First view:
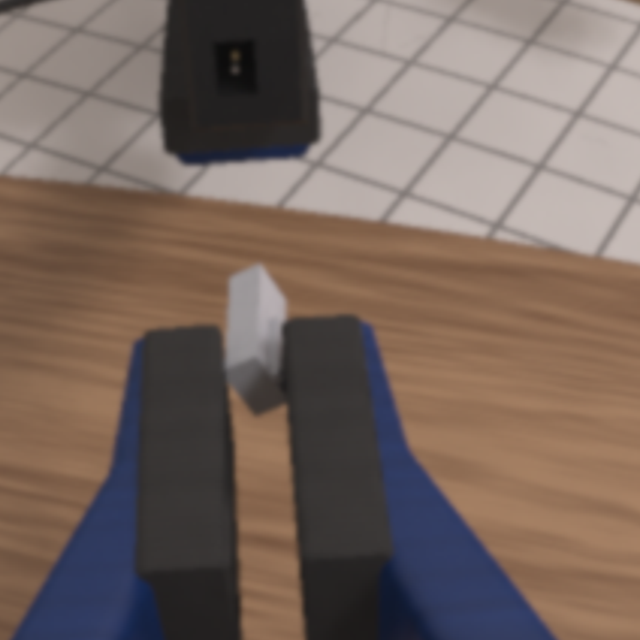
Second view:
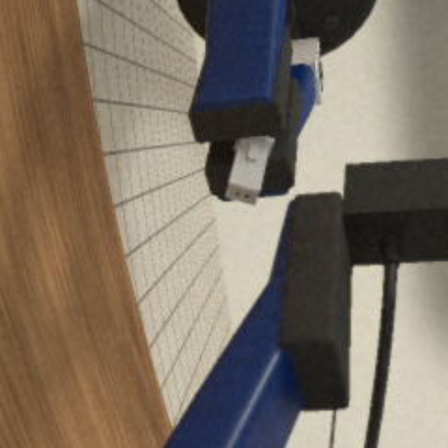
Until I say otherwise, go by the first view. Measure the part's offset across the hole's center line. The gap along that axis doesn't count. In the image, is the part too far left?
No
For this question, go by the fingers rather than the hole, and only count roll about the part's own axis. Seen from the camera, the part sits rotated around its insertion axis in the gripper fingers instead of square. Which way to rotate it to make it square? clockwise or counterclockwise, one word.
clockwise
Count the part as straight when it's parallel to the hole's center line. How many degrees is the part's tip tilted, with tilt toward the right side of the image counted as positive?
2.8°
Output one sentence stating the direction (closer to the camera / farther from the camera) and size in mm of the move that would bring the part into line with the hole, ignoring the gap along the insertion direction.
Move it 32.1 mm closer to the camera.
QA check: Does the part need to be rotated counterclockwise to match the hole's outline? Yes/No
No
